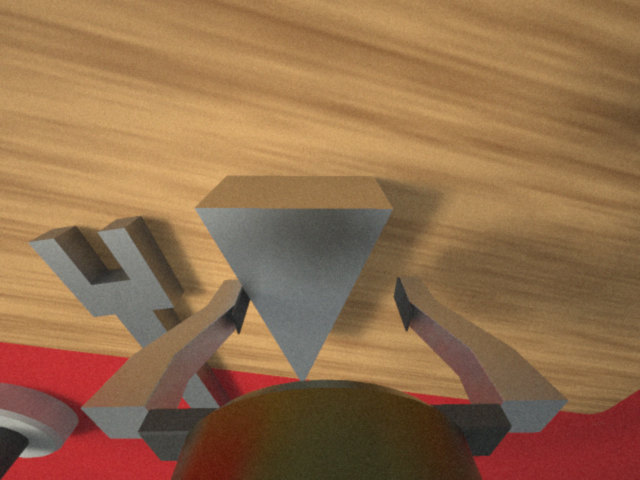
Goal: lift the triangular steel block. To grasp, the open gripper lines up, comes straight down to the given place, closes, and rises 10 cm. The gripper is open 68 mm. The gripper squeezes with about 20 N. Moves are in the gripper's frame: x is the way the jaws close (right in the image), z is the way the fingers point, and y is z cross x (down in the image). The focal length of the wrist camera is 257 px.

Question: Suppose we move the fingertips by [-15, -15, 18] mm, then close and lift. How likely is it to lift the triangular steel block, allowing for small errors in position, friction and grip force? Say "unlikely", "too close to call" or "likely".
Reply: too close to call

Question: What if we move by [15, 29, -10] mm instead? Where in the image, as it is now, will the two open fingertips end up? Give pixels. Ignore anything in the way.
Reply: [283, 347] and [422, 345]

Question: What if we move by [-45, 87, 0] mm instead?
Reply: [200, 393] and [306, 391]

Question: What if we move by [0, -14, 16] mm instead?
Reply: [251, 244] and [390, 242]

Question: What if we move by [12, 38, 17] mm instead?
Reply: [286, 317] and [399, 315]

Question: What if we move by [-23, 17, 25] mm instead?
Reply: [223, 283] and [340, 281]

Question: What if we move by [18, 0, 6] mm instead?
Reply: [288, 280] and [428, 278]
